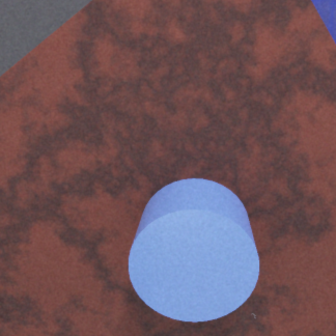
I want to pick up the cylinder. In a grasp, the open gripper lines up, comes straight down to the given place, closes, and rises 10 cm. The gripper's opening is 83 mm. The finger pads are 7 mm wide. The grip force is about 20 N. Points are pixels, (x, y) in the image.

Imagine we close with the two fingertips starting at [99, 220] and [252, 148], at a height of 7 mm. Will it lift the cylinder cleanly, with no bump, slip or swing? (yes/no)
no
